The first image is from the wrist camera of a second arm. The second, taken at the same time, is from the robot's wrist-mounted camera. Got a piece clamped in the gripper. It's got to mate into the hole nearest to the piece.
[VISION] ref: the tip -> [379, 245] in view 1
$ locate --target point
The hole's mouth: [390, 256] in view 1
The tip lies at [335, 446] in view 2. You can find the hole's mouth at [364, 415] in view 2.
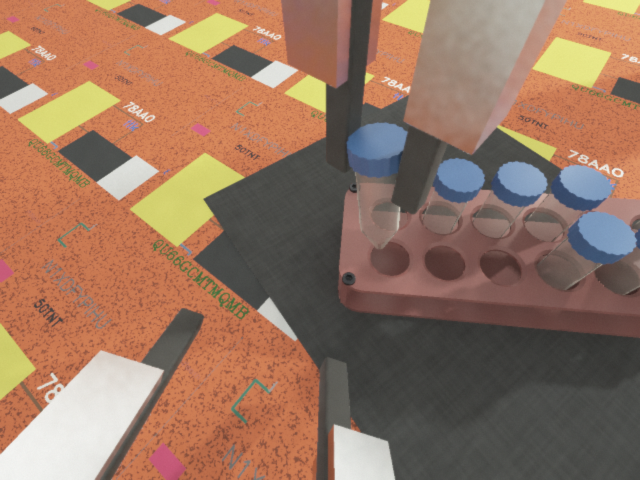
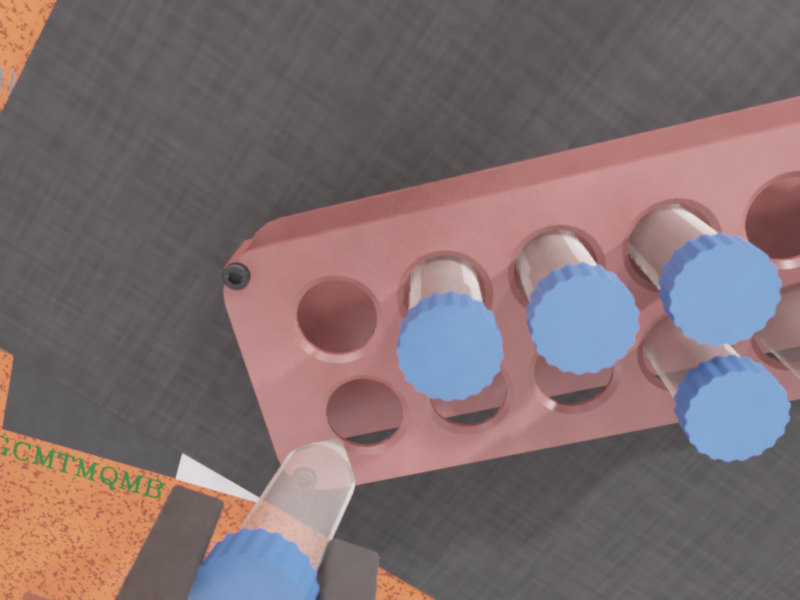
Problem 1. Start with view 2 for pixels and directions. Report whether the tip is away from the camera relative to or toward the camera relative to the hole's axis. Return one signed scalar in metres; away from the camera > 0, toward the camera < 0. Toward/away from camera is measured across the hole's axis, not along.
0.0037
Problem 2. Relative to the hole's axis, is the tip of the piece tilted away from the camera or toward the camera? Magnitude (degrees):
Away, 2.4 degrees
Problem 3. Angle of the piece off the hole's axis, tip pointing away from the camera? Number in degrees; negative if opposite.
2.4
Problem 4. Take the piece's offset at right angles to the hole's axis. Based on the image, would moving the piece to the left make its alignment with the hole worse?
Yes
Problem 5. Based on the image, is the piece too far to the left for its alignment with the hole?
Yes
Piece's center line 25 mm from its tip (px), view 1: [379, 211]
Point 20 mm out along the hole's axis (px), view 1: [396, 236]
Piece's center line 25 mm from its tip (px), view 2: [307, 497]
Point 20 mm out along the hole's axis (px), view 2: [358, 455]
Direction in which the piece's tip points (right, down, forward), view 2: [0.18, -0.28, 0.94]
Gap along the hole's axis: 0.0117 m
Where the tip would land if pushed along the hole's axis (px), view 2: [339, 423]
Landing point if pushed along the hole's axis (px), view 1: [376, 257]
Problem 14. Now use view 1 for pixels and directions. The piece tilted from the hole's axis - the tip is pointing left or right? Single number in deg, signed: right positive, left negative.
8.8
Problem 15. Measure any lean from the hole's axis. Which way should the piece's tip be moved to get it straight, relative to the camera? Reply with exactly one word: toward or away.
away
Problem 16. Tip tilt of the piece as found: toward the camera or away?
As found, the tip is tilted 4.0° toward the camera.
